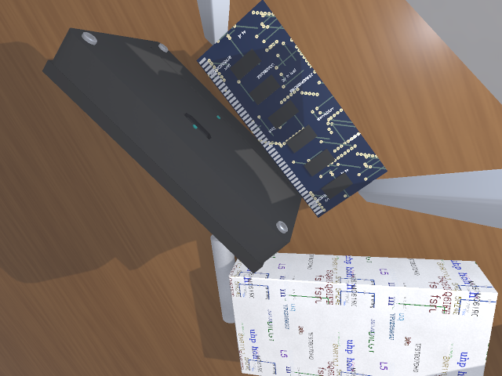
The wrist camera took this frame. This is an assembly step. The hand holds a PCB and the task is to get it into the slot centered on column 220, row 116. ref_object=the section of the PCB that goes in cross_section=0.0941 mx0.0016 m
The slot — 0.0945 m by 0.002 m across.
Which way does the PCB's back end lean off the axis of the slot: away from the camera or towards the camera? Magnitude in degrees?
8 degrees away
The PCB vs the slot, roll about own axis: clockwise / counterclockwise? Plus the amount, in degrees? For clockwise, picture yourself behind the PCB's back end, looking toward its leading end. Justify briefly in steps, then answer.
Across its leading end, its midline runs from (200, 65) to (315, 213)
Matched to the slot, that would run from (200, 65) to (315, 213)
So it's rolled about 0°
=> 0 degrees
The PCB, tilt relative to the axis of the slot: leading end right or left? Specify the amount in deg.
8 degrees left
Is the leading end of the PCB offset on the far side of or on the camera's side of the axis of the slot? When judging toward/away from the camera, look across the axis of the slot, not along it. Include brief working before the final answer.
Leading end at (259, 141), slot at (220, 116)
Gap along the axis ≈ 6.3 mm
Pushed straight in, it lands at (250, 150)
Its miss has a component of 4.6 px towards the camera
Scale that way ≈ 0.66 px/mm
Offset = 4.6 / 0.66 = 7.0 mm
=> Camera's side
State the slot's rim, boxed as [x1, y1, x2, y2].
[152, 49, 285, 181]
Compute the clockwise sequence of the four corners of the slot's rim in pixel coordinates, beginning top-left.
(152, 49), (155, 50), (285, 180), (285, 181)
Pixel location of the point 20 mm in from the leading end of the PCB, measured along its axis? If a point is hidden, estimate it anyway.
(293, 115)
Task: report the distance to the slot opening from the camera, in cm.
16.5 cm
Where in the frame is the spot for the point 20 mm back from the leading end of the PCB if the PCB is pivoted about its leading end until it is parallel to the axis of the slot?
(289, 111)
